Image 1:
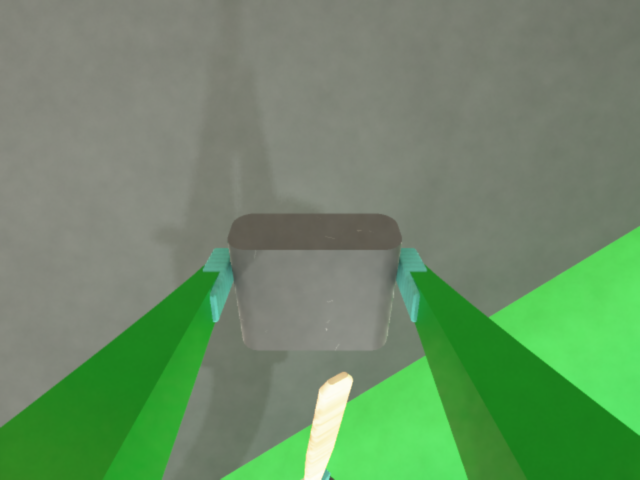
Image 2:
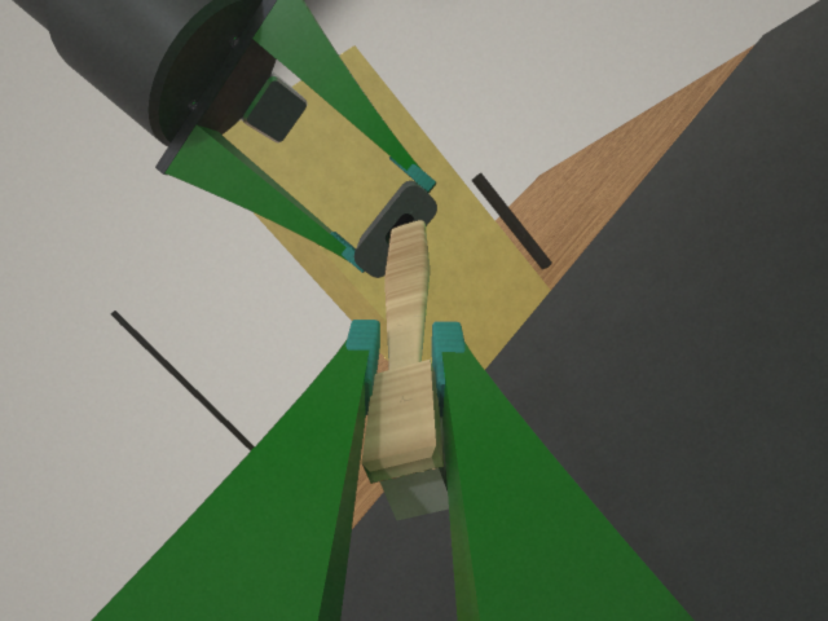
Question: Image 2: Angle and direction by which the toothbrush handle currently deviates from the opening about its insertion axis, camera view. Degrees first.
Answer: 33° clockwise
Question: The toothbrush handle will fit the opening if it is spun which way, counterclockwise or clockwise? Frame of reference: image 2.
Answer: counterclockwise
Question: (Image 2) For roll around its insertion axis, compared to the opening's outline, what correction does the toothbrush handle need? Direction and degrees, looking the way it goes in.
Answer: Counterclockwise 33°
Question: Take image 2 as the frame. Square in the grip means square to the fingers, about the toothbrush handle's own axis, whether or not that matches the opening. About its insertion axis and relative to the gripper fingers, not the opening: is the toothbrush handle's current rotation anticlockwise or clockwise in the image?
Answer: anticlockwise
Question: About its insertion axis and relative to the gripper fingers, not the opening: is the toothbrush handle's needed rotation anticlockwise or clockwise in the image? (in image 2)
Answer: clockwise
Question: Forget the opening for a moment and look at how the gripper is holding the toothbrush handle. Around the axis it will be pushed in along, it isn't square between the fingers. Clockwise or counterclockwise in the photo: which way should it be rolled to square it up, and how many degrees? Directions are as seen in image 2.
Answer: clockwise, 19 degrees
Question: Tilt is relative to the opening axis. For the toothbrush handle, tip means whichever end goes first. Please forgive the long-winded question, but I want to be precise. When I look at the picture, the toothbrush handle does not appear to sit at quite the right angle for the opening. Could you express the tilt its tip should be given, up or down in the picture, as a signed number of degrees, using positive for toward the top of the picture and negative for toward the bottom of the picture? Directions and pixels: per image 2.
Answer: -6°
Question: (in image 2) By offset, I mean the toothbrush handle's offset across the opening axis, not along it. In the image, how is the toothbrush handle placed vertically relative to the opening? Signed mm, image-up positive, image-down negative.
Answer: +5.0 mm
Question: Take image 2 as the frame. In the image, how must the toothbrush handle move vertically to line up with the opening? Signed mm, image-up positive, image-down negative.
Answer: -5.0 mm
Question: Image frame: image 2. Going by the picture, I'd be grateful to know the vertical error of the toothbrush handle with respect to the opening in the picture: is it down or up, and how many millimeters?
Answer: Up, 5.0 mm
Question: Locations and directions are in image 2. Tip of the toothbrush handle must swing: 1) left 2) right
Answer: 1
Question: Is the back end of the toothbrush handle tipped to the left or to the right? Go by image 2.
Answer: left
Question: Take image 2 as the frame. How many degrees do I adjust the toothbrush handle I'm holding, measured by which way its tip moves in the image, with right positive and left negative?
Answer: -2°
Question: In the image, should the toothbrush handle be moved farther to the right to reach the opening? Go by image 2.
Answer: No
